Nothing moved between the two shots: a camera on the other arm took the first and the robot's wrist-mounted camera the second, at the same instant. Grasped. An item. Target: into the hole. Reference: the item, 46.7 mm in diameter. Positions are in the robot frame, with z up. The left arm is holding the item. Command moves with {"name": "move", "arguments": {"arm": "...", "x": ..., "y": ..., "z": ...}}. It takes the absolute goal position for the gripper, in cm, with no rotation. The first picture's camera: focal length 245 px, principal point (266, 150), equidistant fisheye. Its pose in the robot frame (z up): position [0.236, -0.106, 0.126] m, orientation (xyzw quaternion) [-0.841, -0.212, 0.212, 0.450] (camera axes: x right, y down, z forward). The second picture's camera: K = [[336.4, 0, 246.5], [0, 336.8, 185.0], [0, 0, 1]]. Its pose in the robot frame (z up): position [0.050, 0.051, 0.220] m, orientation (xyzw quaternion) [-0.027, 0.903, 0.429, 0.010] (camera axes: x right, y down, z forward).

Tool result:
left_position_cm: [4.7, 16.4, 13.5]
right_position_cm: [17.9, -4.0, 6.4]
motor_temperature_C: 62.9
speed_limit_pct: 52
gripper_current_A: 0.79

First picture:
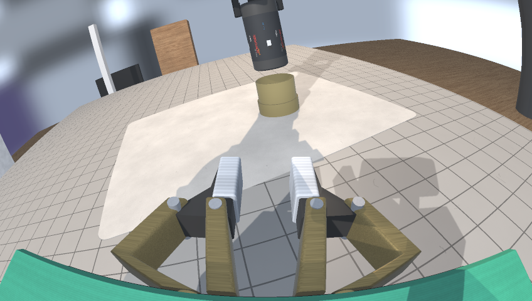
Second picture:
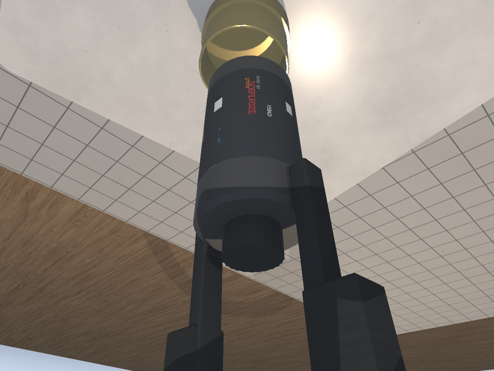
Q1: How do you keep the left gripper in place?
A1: {"name": "move", "arguments": {"arm": "left", "x": 4.7, "y": 16.4, "z": 13.5}}
